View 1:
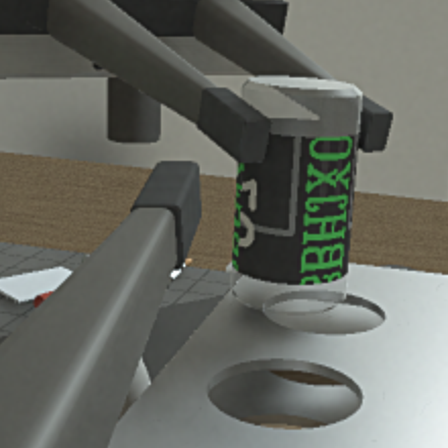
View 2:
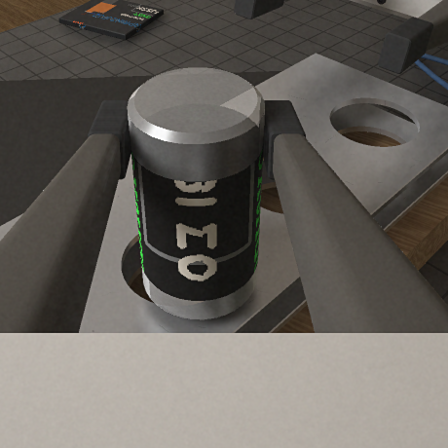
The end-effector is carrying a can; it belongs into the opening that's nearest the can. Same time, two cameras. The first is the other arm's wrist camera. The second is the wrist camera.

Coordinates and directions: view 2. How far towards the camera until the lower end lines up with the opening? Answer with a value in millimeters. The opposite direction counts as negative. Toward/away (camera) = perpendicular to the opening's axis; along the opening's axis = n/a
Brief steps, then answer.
View 2: lower end at (200, 277), opening at (178, 260)
View 1: lower end at (288, 296), opening at (324, 310)
Let g be the gap along the axis, d the offset away from view 2's camera, and s the offset to the right in view 2
s ≈ 6.9 mm
In view 2 it looks -5.7 mm out along the axis: 0.69 g + 0.72 d - 0.02 s = -5.7
In view 1 it looks 3.6 mm out along the axis: 0.94 g - 0.26 d - 0.23 s = 3.6
Solving: g = 2.7 mm, d = -10.3 mm
So: -10.3
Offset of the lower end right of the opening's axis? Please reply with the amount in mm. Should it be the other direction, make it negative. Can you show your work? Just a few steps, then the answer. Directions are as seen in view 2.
Lower end at (200, 277), opening at (178, 260)
Gap along the axis ≈ 2.6 mm
Pushed straight in, it lands at (200, 282)
Its miss has a component of 20.6 px right
Scale that way ≈ 2.99 px/mm
Offset = 20.6 / 2.99 = 6.9 mm
So: 6.9
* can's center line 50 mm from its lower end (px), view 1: (298, 143)
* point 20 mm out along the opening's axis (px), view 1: (328, 250)
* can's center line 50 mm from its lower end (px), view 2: (197, 153)
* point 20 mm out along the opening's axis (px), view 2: (176, 216)
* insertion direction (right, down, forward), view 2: [0.02, 0.85, 0.53]
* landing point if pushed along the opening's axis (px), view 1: (287, 304)
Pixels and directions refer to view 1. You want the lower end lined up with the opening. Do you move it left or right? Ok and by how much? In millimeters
right, 11.8 mm
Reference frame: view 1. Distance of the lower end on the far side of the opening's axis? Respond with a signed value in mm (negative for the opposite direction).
3.6
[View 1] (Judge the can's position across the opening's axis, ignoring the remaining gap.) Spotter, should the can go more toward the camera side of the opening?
Yes
